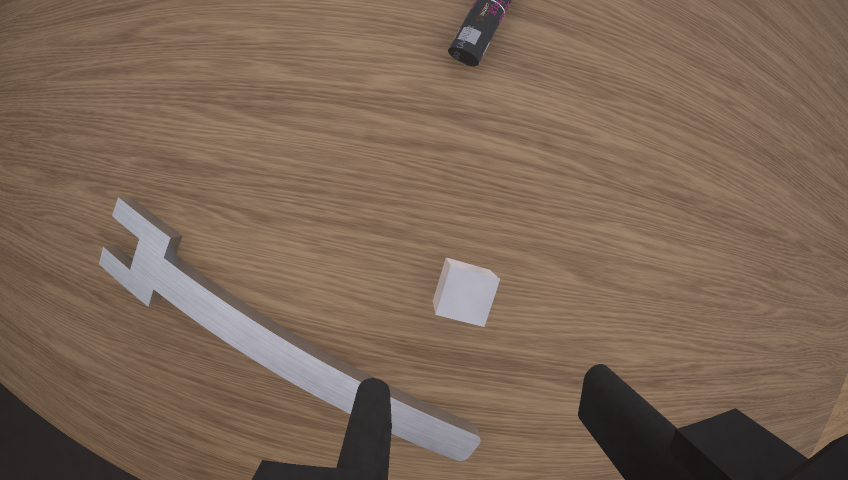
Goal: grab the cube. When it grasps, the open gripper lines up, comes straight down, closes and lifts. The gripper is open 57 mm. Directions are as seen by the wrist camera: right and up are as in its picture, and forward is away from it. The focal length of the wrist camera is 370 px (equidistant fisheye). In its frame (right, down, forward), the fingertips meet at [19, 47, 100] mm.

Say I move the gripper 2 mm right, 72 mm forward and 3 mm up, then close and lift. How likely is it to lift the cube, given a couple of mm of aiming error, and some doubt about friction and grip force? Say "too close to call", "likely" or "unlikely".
unlikely

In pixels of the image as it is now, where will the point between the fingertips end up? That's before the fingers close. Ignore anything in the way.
[467, 332]
